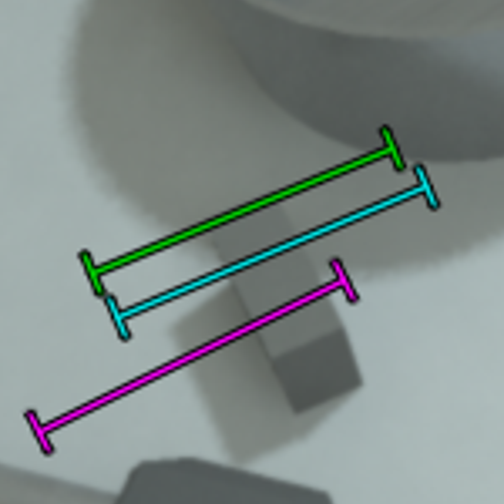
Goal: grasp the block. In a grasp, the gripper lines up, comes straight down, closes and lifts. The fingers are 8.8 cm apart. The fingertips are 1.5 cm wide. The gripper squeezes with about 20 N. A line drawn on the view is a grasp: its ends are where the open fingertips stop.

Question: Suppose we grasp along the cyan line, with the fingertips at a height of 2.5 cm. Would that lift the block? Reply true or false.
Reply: true
